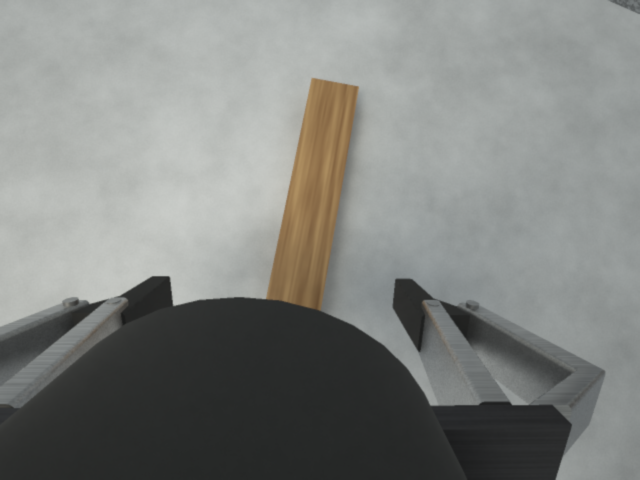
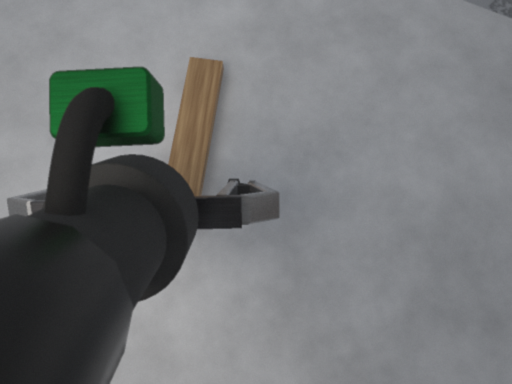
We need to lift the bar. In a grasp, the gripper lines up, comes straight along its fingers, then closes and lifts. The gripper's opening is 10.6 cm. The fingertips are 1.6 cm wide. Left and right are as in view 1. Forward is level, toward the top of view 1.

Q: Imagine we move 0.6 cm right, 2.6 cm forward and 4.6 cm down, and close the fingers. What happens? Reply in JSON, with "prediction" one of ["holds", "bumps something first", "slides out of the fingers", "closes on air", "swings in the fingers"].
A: {"prediction": "holds"}

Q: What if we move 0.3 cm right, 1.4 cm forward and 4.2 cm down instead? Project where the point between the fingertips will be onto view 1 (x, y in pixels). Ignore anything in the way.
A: (295, 270)

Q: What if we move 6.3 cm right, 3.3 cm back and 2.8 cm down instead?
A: (399, 352)

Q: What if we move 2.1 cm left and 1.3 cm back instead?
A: (238, 321)
